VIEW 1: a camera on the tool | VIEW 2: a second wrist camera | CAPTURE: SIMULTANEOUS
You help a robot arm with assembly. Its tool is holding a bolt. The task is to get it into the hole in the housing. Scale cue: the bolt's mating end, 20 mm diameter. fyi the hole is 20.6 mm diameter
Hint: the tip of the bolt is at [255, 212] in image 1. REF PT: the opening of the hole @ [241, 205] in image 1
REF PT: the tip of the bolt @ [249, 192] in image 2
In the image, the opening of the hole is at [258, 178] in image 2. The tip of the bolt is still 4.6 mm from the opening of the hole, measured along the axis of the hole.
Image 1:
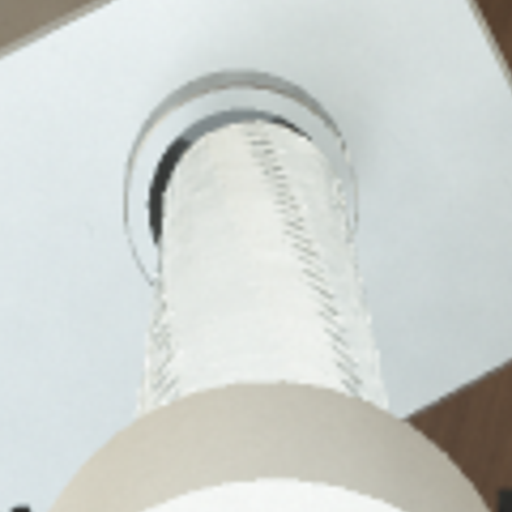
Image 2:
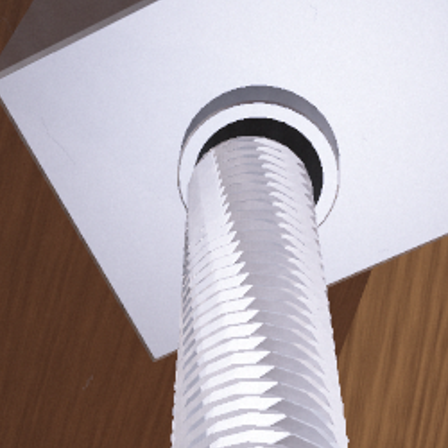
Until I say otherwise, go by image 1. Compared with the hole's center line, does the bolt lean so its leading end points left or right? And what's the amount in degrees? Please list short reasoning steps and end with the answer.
Leading end at [255, 212]
50 mm back along its center line: [259, 367]
If it were straight, that would be at [286, 374]
The difference has a component of 27.0 px left
At about 11.9 px/mm, that's 27.0 / 11.9 = 2.3 mm
Its back end leans asin(2.3 / 50) = 3° that way, so its leading end points right
Answer: Right, 3°
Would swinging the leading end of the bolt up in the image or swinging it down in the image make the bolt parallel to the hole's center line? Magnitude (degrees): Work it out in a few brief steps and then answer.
Leading end at [255, 212]
50 mm back along its center line: [259, 367]
If it were straight, that would be at [286, 374]
The difference has a component of 6.5 px up in the image
At about 12.47 px/mm, that's 6.5 / 12.47 = 0.5 mm
Its back end leans asin(0.5 / 50) = 1° that way, so its leading end points down in the image
Answer: Up, 1°
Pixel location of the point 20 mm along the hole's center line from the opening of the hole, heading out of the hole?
[251, 258]
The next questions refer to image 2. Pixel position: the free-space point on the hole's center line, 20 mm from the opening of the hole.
[254, 228]
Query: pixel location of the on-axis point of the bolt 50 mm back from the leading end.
[255, 345]
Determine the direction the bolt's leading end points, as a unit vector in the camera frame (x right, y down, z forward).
[0.02, -0.44, 0.90]
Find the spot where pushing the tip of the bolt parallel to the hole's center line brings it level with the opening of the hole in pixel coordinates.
[250, 181]
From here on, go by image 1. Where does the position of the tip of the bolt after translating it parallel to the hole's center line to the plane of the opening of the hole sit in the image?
[252, 200]
